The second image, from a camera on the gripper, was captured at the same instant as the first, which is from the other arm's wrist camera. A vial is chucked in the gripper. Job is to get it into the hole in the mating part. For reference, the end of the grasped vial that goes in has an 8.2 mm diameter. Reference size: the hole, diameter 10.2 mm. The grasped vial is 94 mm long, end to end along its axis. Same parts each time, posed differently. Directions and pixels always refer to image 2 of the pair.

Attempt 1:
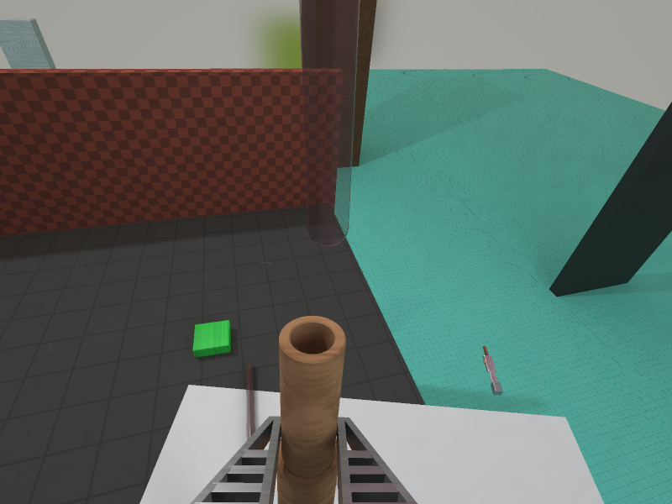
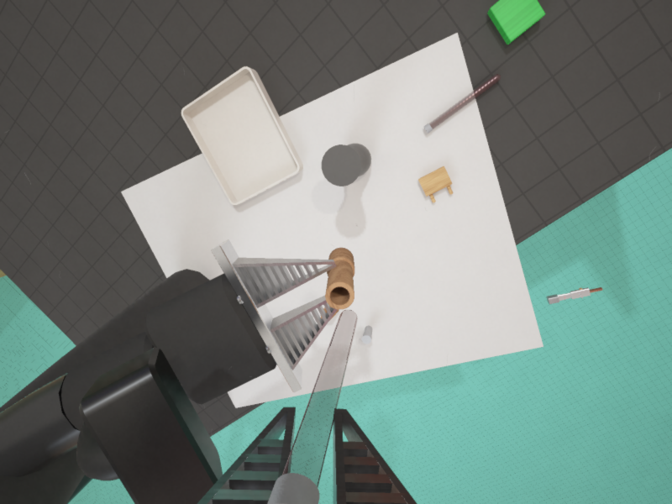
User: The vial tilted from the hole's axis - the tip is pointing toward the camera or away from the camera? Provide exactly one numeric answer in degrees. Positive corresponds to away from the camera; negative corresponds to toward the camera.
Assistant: -1
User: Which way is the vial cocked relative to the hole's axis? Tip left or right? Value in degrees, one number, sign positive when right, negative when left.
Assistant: 8
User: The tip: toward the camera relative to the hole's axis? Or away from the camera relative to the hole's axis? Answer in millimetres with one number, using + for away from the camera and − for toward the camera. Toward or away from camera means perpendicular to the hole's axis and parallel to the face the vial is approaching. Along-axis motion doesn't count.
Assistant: 0.4
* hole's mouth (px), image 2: (339, 296)
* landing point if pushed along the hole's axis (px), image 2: (348, 297)
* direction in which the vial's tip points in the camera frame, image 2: [0.16, -0.25, 0.95]

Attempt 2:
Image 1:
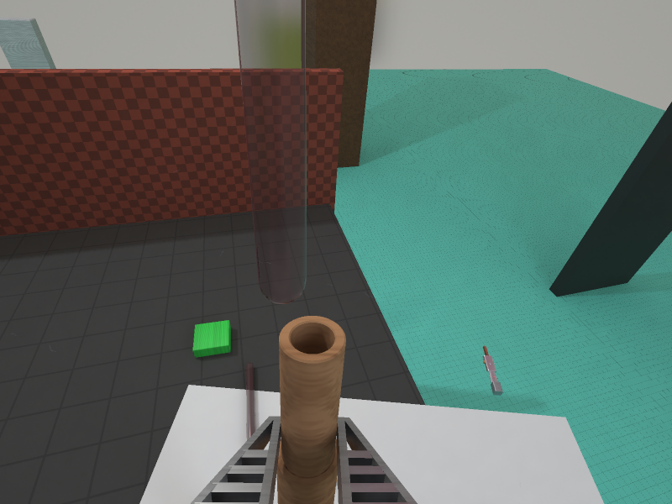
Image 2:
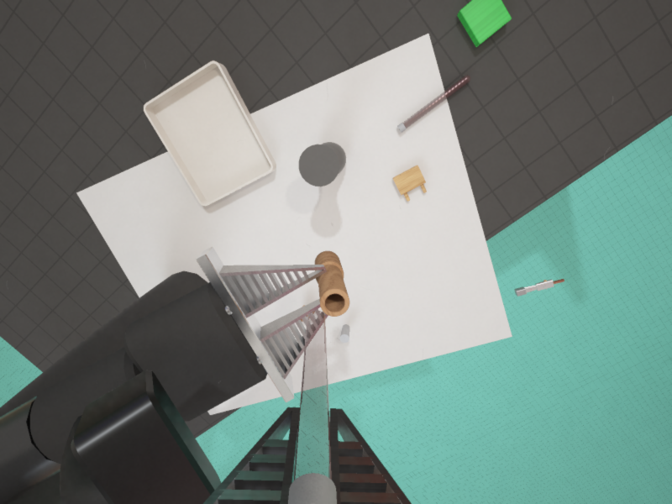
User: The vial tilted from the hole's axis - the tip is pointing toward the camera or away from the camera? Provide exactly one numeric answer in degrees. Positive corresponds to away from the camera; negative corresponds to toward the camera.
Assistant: 1
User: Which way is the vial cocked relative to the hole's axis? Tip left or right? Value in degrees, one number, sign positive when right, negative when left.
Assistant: 2
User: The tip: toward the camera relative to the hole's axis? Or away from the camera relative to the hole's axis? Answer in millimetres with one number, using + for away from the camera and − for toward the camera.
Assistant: -2.5
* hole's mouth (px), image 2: (335, 303)
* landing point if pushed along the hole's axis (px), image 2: (315, 301)
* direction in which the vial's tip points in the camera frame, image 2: [-0.05, -0.24, 0.97]

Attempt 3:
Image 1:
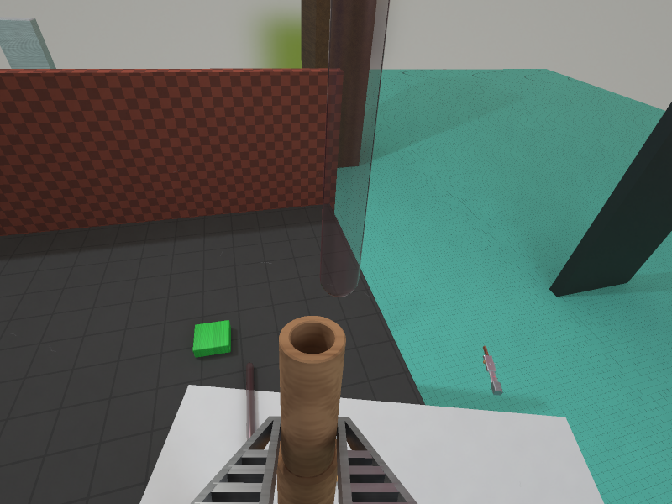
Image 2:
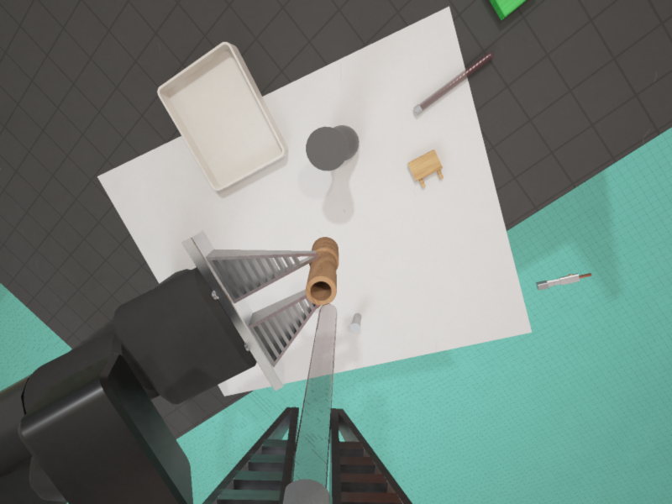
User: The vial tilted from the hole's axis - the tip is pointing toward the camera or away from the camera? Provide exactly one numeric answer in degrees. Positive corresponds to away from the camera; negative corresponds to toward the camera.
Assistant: -1
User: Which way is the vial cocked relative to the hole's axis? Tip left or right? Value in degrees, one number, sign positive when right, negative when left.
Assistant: 2
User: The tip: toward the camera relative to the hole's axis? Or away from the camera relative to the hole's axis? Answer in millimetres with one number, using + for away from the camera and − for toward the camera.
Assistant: 3.5
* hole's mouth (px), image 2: (321, 291)
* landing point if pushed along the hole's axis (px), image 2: (329, 298)
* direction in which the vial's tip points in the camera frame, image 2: [0.03, -0.29, 0.96]
